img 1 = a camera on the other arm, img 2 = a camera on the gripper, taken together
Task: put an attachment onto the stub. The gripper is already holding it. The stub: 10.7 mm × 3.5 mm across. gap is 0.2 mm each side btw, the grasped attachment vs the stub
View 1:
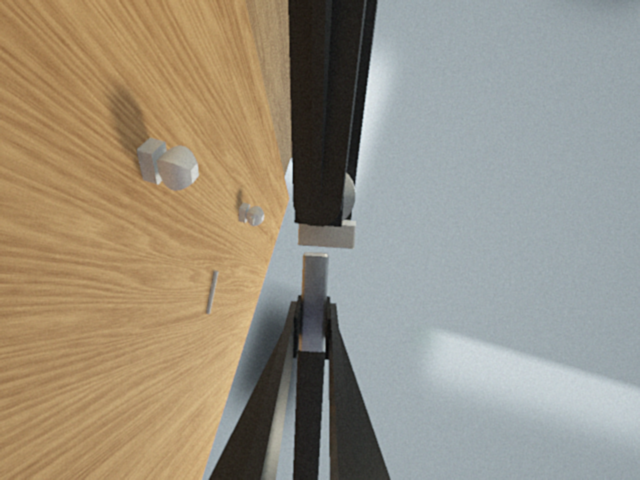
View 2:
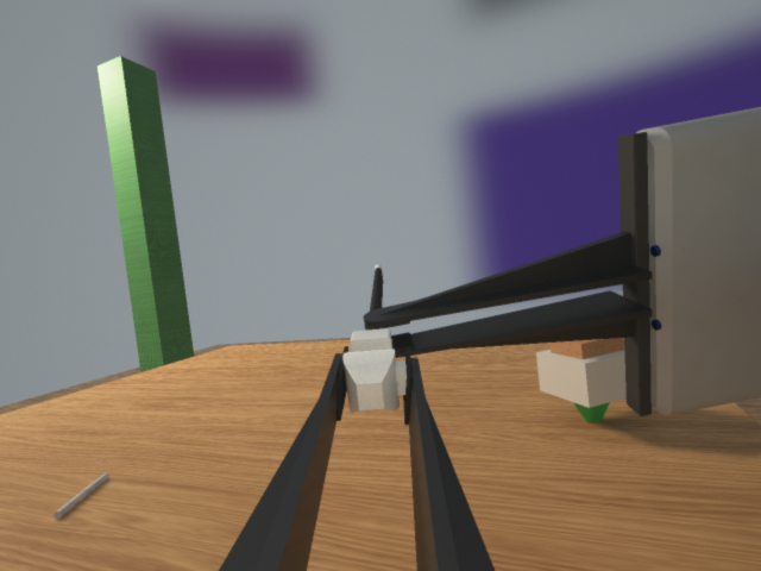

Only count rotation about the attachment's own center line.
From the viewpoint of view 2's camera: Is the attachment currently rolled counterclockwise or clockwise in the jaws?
counterclockwise
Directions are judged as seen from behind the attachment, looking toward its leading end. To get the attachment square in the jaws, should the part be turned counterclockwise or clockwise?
clockwise
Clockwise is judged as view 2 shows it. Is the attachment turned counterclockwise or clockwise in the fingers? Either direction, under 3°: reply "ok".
counterclockwise
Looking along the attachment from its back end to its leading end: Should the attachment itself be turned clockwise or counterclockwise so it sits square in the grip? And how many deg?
clockwise, 8°
